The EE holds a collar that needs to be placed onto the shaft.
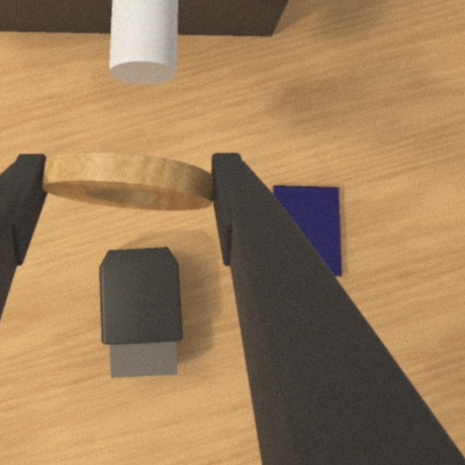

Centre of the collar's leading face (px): x=129, y=171
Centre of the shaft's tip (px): x=142, y=73
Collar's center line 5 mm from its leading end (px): x=127, y=192
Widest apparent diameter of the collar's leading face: 168 px
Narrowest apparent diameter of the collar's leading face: 33 px
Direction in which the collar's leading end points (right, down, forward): [0.09, -0.97, 0.23]
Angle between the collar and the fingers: 52 deg
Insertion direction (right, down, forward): [0.03, -0.98, 0.21]
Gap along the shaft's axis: 26.6 mm
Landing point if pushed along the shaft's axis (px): x=133, y=67
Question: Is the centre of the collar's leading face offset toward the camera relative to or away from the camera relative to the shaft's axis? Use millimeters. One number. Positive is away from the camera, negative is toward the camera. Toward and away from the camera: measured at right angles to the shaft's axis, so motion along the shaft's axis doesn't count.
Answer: -3.8
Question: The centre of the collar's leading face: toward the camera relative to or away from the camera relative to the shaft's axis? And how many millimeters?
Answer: Toward, 3.8 mm
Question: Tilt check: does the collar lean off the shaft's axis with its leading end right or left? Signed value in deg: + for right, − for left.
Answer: 3
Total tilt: 4 deg
